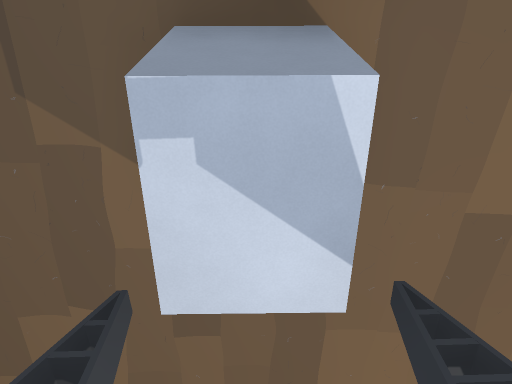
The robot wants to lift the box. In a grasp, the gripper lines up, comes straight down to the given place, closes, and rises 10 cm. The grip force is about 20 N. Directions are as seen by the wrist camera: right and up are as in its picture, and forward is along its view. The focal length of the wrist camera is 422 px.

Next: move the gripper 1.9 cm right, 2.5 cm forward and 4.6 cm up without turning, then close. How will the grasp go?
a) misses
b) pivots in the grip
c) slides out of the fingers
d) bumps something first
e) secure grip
d

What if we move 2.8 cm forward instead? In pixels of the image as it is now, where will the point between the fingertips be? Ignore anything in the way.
(260, 278)

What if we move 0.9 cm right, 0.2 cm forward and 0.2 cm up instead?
(289, 289)
